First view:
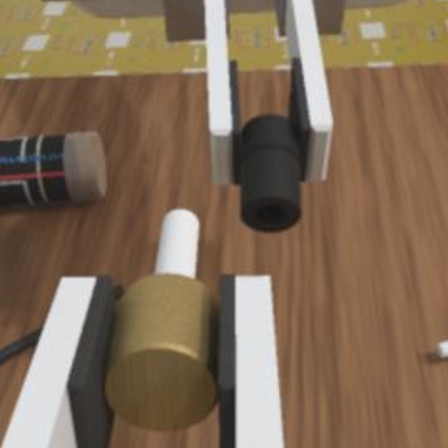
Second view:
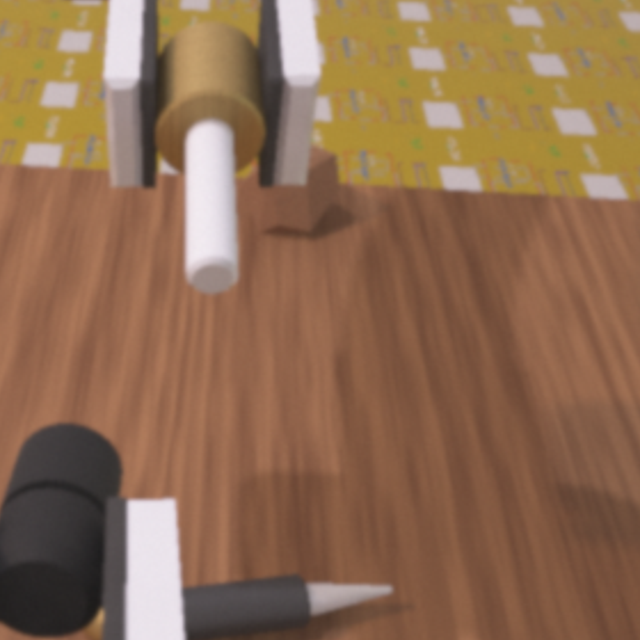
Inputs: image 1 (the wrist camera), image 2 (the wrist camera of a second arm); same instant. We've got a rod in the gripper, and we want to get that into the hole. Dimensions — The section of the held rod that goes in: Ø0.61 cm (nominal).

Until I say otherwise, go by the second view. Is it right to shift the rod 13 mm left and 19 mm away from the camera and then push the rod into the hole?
Not yet. Tilt the rod's back end 4° right and 24° away from the camera, pivoting on its tip. Then make that move, and slide it straight in.
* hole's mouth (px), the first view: (270, 216)
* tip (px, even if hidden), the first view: (181, 223)
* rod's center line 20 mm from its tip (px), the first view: (173, 289)
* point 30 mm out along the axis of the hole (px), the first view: (271, 350)
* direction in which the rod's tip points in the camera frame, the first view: [0.01, -0.52, 0.85]
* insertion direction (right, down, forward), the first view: [0.03, -0.82, 0.57]
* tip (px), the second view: (212, 278)
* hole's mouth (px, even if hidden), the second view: (69, 468)
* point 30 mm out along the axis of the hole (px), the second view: (95, 356)
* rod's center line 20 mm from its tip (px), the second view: (210, 168)
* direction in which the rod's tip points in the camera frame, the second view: [-0.04, 0.82, -0.57]
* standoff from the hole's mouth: 15 mm
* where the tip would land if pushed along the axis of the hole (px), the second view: (212, 331)
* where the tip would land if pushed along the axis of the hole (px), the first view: (186, 157)
